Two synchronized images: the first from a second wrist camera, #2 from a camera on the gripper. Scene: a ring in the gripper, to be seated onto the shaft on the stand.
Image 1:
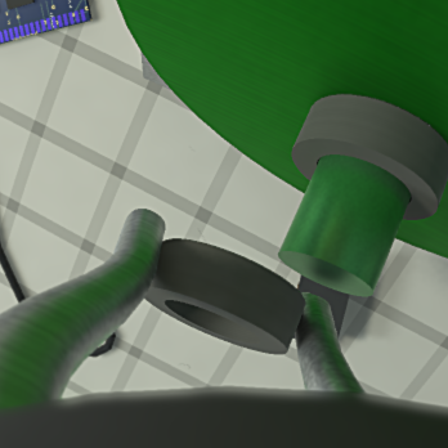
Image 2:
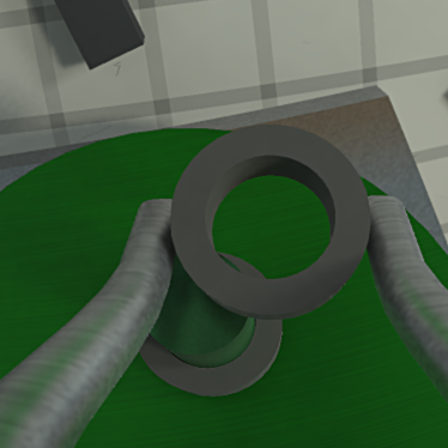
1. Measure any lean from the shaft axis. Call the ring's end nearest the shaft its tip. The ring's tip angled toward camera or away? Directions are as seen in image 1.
away
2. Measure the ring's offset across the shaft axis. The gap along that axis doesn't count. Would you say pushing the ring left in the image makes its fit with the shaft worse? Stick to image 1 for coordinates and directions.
Yes
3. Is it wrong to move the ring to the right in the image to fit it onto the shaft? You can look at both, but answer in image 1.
No
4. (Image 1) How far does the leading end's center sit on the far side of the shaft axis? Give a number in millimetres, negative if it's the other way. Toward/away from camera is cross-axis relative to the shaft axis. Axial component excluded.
6.1
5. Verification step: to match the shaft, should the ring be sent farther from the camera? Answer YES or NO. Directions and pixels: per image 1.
NO
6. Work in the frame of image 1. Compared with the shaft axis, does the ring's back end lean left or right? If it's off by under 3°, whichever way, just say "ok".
ok
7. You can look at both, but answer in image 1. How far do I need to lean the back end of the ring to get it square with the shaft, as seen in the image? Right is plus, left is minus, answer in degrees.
-2°
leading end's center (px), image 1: [232, 275]
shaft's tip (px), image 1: [325, 274]
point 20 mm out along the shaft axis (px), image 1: [280, 376]
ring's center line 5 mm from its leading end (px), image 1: [222, 299]
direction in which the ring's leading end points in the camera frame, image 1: [0.38, -0.87, 0.31]
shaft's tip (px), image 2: [194, 300]
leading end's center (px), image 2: [271, 230]
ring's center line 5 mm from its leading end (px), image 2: [270, 223]
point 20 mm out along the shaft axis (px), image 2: [175, 269]
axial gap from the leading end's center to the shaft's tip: 6.1 mm
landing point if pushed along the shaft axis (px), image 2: [271, 242]
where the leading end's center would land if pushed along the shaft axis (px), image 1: [245, 246]
